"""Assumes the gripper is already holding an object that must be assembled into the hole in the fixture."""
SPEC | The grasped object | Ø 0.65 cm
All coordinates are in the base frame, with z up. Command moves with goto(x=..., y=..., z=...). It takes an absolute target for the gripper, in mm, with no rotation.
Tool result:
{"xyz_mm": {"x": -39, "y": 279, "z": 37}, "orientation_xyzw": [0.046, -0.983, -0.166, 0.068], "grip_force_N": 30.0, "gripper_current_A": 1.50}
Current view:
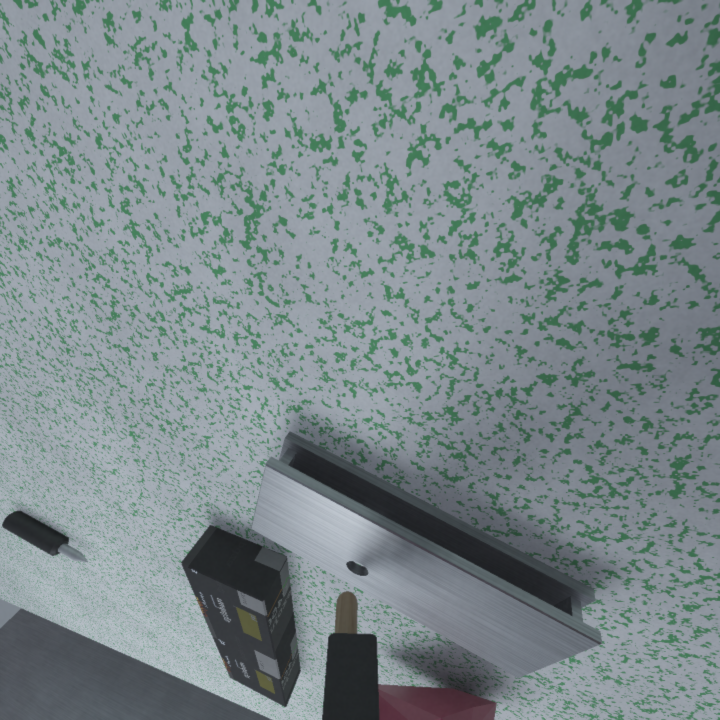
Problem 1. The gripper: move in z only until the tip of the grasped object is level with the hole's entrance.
goto(x=-39, y=279, z=30)
